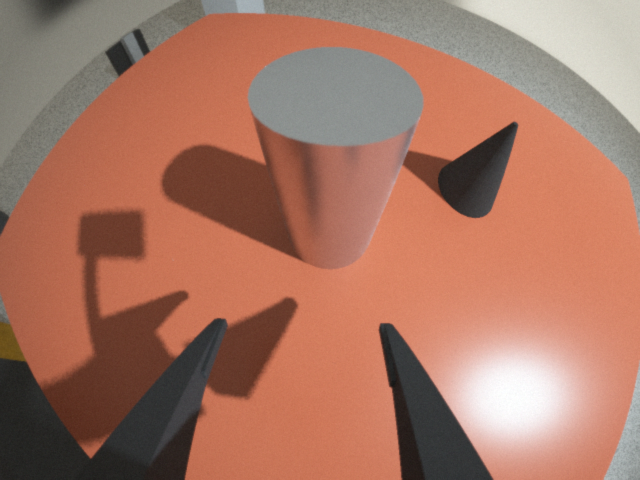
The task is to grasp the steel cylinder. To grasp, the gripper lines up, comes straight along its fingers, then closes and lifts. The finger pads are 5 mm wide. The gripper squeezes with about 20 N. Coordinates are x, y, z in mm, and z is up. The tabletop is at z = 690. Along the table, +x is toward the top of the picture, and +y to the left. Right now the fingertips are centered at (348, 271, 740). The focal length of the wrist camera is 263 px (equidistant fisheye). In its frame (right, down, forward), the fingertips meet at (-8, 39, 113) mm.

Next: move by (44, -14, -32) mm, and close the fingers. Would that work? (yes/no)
no

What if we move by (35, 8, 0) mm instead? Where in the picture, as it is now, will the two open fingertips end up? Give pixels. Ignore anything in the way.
(218, 251) and (357, 254)

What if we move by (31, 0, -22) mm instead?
(244, 270) and (368, 272)

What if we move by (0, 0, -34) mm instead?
(246, 326) and (367, 329)

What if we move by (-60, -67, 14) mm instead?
(377, 459) and (516, 427)

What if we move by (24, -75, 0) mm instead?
(387, 273) and (503, 269)

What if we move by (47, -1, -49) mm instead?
(258, 259) and (361, 260)
